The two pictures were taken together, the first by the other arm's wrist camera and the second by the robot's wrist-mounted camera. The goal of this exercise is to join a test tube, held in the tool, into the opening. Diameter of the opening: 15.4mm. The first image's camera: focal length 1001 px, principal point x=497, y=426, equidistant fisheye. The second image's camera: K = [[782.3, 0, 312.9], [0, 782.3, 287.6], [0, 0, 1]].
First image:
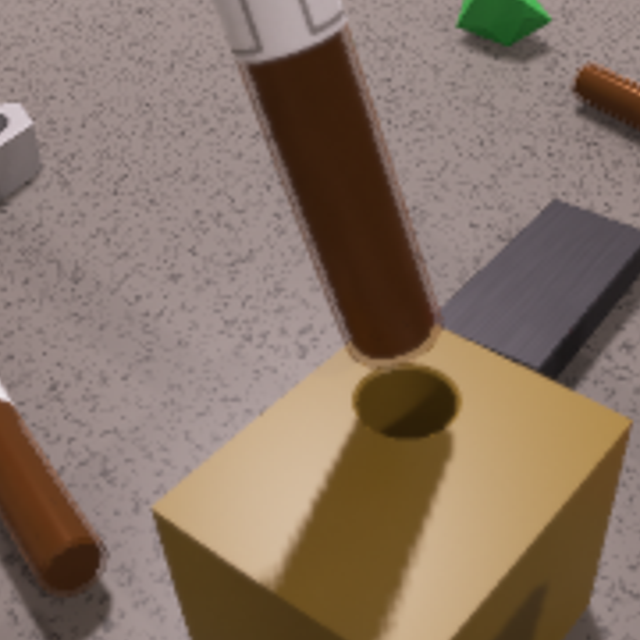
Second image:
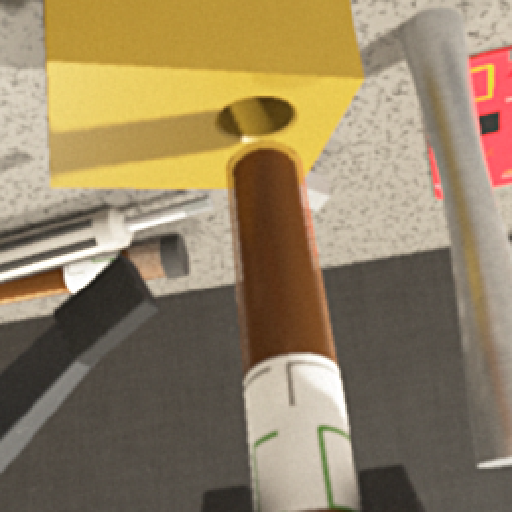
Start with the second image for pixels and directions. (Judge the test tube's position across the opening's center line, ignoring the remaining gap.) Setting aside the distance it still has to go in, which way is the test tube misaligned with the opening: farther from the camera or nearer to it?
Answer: Nearer
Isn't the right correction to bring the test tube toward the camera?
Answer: No
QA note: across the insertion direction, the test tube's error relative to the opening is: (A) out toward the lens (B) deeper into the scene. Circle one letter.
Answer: A
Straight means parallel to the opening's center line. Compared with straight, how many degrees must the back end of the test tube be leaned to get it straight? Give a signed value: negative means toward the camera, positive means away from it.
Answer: +17.8°
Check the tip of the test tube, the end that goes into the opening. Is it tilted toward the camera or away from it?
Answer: Away from it
